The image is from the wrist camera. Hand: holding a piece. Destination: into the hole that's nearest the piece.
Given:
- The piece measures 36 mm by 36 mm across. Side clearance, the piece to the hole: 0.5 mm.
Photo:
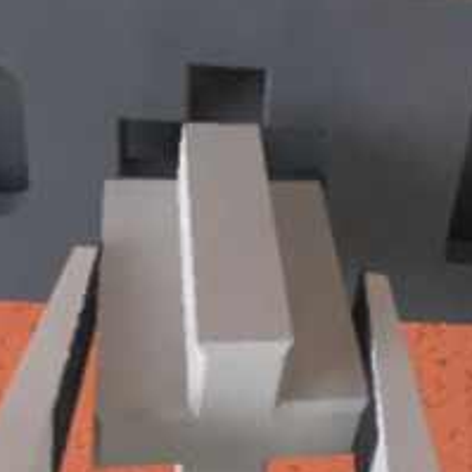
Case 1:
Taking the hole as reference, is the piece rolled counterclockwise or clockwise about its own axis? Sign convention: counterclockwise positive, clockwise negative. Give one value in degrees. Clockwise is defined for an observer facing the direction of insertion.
-3.0

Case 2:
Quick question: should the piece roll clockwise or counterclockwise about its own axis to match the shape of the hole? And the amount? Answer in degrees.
Counterclockwise, 3.0°

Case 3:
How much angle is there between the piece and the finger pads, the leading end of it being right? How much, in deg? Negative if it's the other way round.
-8.4

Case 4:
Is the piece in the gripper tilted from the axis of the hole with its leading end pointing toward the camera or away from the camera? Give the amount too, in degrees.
Toward, 2.6°

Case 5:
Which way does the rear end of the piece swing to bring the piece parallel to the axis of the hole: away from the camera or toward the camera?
Toward

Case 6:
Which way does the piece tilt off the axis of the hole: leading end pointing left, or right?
Left

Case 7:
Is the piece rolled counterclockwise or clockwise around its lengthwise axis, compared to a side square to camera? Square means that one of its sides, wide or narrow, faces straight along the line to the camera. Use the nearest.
Clockwise

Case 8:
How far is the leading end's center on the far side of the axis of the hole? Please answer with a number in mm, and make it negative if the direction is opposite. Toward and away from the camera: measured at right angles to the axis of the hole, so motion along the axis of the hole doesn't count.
+3.2

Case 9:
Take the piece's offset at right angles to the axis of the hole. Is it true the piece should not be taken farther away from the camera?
Yes

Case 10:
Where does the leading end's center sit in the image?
[211, 202]

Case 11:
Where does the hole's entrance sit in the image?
[224, 156]

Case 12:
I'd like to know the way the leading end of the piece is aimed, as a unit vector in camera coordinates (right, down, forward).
[-0.16, -0.55, 0.82]

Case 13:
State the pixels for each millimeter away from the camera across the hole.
4.5

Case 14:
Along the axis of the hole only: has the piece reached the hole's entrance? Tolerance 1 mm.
No

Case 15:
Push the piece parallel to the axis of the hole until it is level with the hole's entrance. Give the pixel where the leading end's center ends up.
[215, 170]
